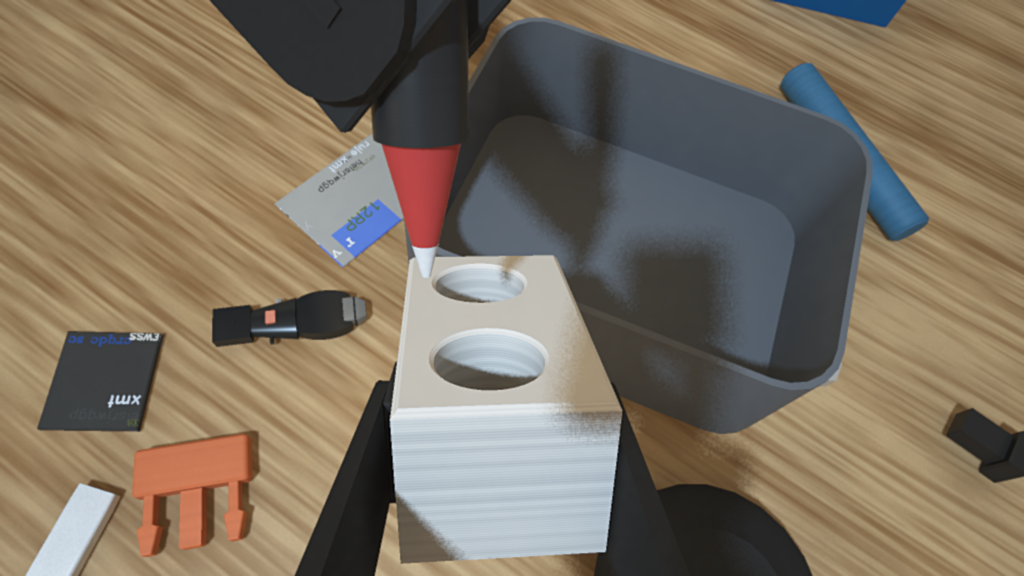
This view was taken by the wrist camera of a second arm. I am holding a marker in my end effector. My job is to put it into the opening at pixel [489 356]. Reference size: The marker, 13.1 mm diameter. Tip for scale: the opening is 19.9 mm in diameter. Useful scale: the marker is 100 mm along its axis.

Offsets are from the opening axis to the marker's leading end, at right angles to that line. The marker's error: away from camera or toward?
Toward the camera.
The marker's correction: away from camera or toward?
Away from the camera.
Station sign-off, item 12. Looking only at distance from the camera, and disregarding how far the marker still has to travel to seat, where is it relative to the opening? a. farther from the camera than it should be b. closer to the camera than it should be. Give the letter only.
b
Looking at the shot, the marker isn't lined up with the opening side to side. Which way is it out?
Left
